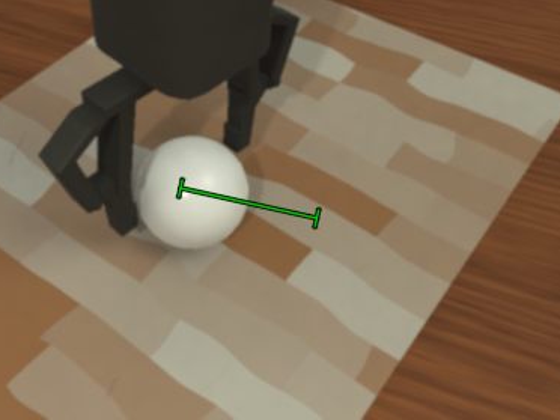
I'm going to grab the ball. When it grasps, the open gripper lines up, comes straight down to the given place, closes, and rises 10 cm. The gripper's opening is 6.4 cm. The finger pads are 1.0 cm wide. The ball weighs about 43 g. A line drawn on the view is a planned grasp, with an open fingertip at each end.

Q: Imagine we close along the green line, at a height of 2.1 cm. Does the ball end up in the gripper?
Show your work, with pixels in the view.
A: Open fingertips: [180, 188] and [316, 218]
Way in: a finger hits the ball at [175, 151].
Answer: No
